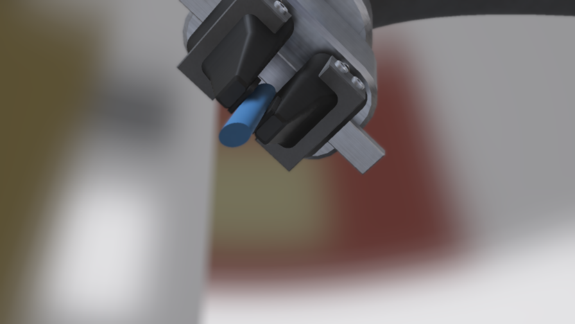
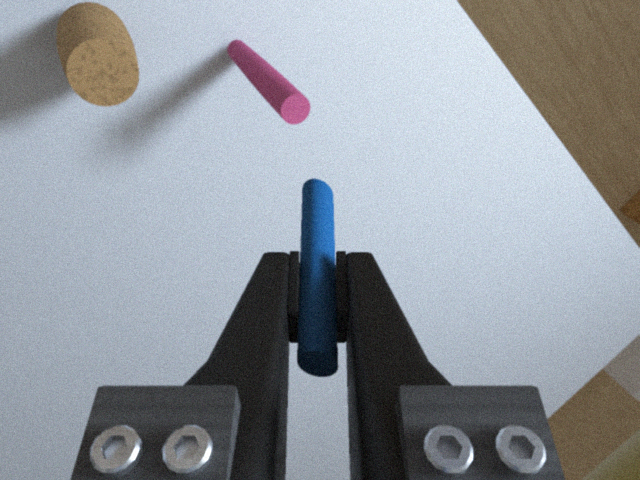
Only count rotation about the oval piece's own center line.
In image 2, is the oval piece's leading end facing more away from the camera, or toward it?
Away

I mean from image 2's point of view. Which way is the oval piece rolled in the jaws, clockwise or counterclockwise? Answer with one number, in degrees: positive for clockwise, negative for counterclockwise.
-24
